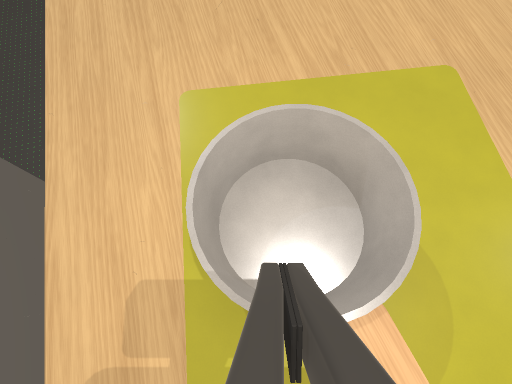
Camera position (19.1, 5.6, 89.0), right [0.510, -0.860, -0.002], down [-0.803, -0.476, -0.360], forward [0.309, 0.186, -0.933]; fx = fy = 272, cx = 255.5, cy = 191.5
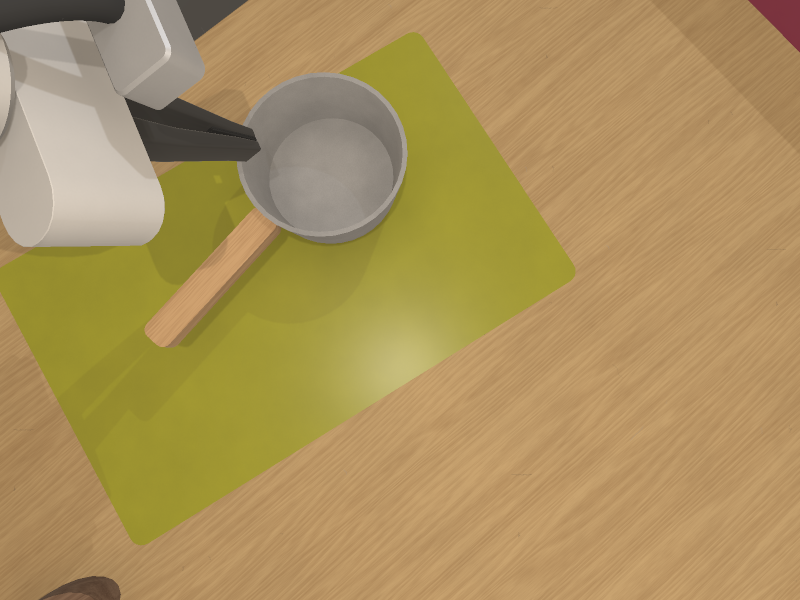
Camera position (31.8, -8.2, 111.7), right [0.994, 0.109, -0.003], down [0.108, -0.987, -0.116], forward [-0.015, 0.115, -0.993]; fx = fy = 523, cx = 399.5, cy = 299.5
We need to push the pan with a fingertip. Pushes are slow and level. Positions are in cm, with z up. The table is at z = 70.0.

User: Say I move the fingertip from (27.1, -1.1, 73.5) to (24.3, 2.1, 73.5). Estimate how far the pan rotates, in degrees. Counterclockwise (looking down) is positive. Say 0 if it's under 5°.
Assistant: -14
